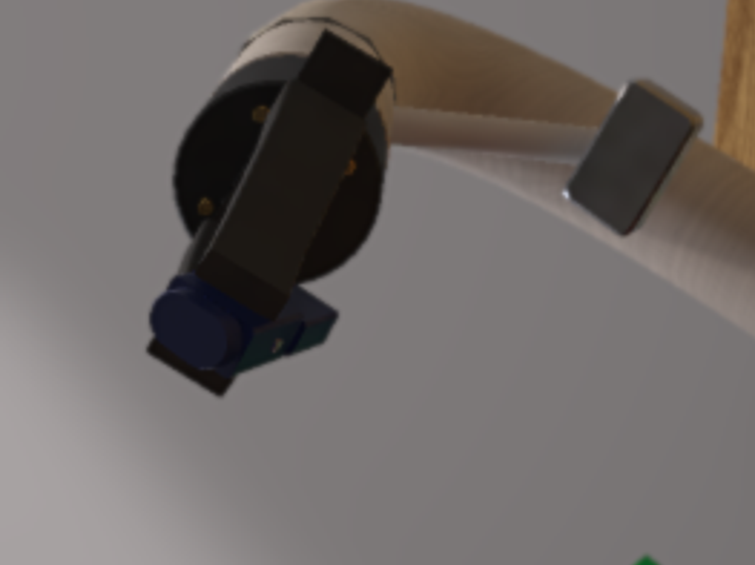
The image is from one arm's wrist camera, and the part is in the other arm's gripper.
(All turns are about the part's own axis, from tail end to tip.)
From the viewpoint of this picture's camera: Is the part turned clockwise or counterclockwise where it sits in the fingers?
counterclockwise

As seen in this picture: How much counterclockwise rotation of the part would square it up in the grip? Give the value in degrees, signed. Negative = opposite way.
-6
